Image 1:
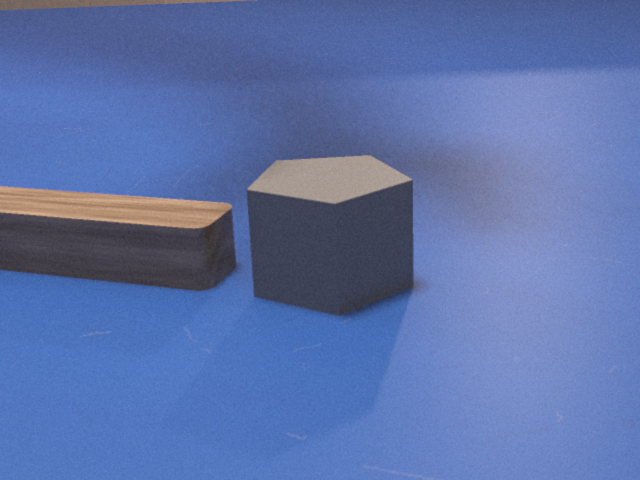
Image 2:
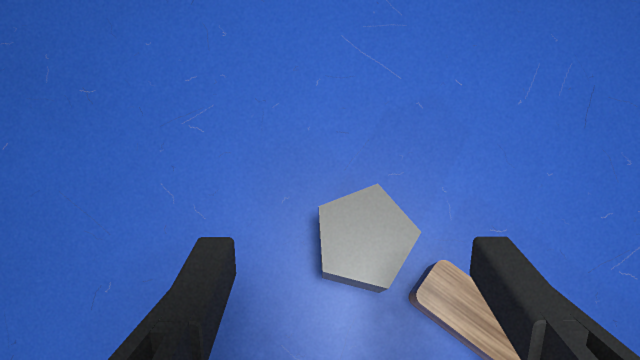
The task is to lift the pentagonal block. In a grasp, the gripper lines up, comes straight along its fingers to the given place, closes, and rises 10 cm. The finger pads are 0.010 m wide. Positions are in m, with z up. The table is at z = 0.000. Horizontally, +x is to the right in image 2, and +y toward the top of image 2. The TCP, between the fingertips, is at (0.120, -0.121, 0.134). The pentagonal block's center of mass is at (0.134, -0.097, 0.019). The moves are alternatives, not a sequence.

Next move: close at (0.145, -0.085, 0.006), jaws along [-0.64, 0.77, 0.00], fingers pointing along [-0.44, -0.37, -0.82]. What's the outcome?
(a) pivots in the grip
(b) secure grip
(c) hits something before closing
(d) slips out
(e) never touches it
c

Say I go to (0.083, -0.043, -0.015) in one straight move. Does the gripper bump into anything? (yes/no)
yes

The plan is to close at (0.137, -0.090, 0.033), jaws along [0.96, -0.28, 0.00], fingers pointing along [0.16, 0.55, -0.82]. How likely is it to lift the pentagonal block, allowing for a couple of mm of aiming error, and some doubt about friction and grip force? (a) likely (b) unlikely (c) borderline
a
